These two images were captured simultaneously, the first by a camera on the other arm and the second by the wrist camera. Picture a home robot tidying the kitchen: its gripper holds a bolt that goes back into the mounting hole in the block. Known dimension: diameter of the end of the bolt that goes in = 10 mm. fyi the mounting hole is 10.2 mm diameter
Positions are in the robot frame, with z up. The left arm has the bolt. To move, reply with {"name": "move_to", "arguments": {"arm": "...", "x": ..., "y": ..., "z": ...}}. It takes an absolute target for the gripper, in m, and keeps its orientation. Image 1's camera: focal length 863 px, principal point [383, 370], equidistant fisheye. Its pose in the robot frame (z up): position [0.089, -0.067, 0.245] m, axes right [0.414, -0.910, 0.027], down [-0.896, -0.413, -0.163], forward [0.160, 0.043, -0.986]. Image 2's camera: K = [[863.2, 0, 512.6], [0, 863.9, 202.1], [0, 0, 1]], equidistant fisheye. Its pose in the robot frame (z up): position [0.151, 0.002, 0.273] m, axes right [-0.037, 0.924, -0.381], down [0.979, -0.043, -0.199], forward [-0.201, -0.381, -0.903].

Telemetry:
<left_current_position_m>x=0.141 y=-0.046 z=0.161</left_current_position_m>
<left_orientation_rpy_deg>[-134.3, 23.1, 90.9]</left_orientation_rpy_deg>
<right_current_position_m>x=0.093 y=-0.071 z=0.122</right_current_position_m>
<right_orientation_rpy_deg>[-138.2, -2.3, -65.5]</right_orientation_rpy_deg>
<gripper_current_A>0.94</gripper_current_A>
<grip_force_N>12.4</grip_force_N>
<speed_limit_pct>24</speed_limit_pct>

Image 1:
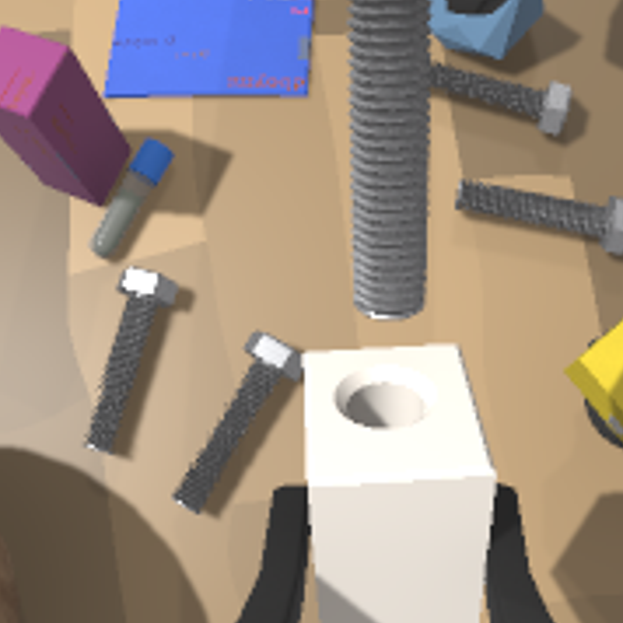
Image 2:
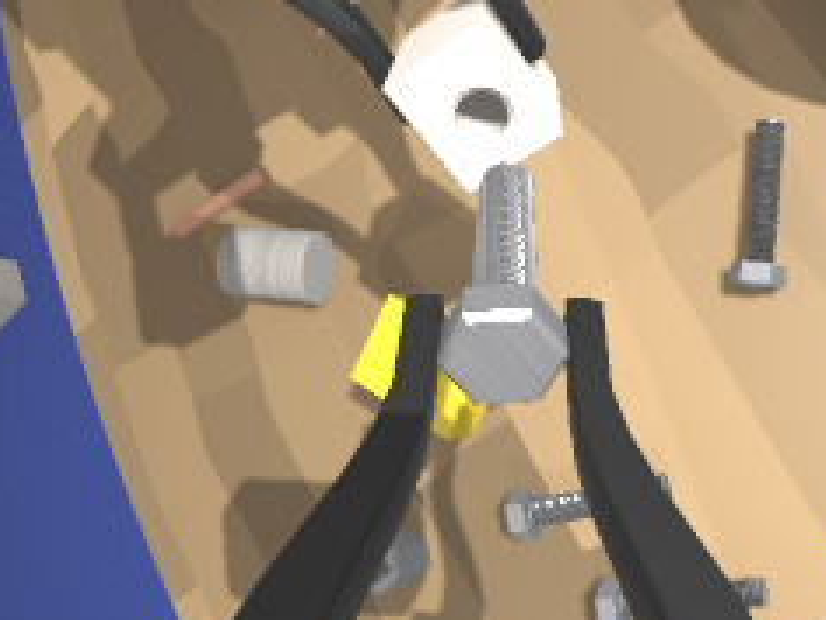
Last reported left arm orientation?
[-134.3, 23.1, 90.9]

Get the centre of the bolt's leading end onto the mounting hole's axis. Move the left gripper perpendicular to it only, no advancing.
{"name": "move_to", "arguments": {"arm": "left", "x": 0.134, "y": -0.048, "z": 0.169}}
